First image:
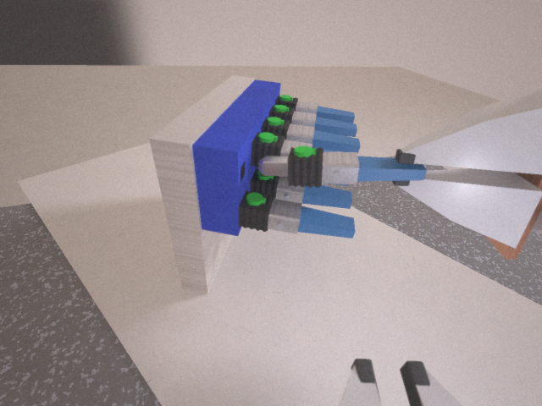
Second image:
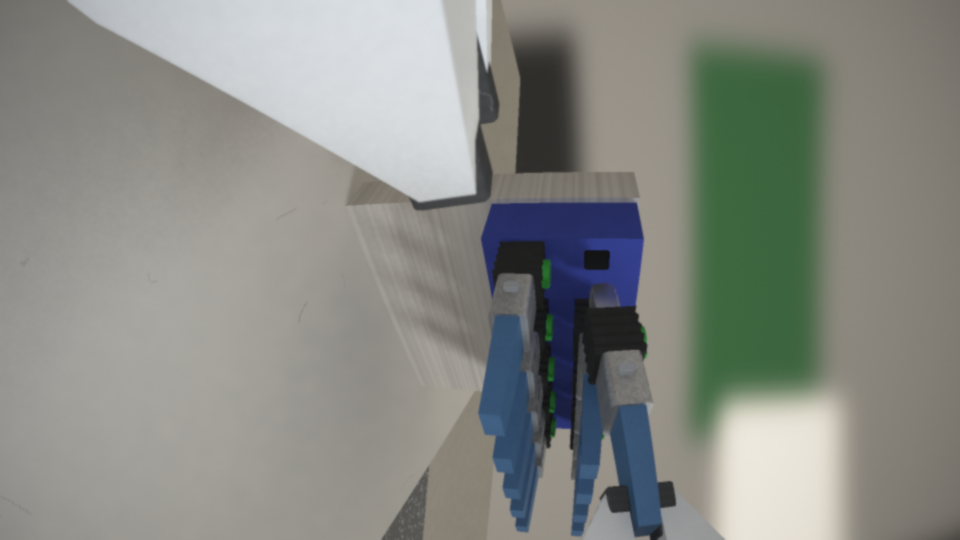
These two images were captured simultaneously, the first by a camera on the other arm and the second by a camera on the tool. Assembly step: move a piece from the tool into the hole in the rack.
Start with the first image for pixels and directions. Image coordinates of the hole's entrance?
(242, 171)
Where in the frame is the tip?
(259, 165)
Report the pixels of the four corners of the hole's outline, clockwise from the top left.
(245, 159), (244, 173), (240, 182), (240, 168)
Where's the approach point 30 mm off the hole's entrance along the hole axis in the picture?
(296, 179)
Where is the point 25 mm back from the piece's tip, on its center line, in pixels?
(304, 166)
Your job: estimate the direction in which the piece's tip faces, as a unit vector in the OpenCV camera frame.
[-0.98, -0.05, 0.18]
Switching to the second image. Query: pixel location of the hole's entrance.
(596, 260)
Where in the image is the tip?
(600, 288)
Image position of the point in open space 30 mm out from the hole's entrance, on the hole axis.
(597, 322)
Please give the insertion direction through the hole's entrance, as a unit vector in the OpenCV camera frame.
[0.19, -0.66, 0.73]
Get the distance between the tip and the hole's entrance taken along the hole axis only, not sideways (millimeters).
8.1
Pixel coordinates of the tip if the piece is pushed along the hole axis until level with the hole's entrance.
(599, 273)
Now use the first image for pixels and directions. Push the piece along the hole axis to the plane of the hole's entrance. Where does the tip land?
(245, 163)
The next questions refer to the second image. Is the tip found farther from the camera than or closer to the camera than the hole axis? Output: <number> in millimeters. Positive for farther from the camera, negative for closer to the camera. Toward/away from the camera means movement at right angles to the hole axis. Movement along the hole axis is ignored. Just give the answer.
6.6
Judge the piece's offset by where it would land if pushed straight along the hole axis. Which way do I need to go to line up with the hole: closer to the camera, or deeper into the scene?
Closer to the camera.
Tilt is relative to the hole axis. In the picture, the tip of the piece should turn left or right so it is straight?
right
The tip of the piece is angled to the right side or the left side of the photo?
It is angled to the left side.
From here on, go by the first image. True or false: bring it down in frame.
True
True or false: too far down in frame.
False
